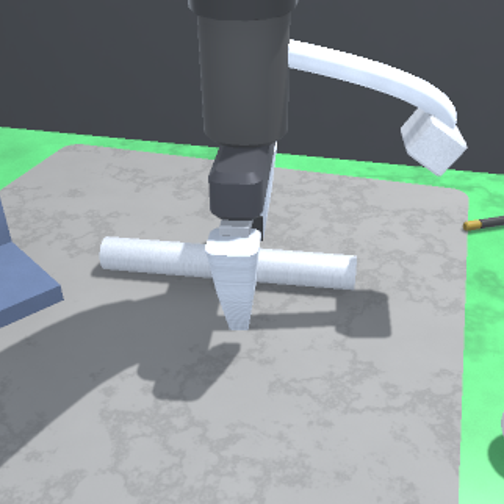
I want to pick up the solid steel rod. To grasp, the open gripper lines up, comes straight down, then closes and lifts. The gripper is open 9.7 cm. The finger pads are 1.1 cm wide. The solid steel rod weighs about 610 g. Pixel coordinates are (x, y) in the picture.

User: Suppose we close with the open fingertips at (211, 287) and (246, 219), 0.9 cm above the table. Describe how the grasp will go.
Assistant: It's held firmly, and lifts cleanly.
